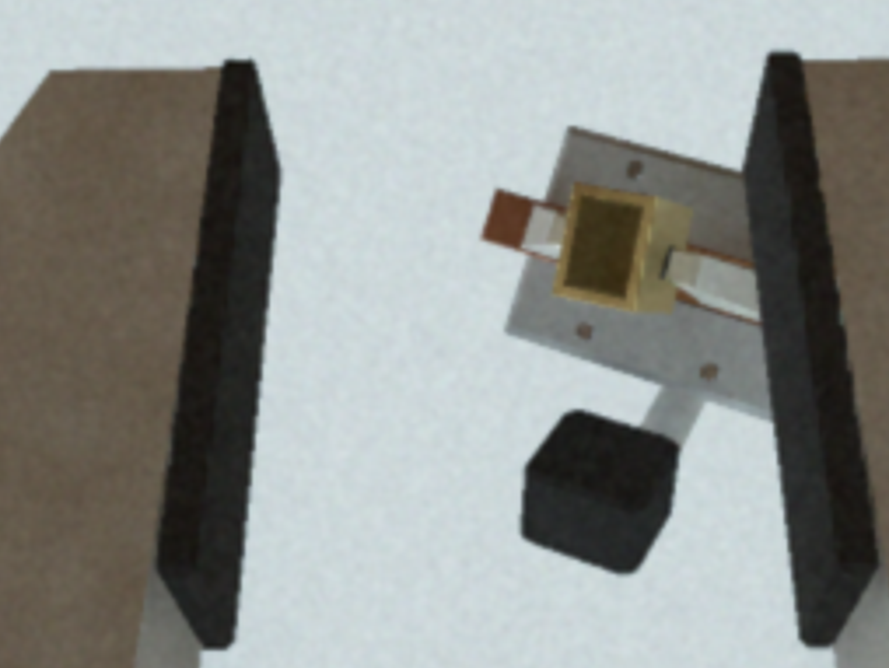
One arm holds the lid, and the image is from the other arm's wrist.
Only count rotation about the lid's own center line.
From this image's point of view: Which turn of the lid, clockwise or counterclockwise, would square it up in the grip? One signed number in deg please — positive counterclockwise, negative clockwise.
-5.2
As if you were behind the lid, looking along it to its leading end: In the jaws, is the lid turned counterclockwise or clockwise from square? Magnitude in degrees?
Clockwise, 5.2°
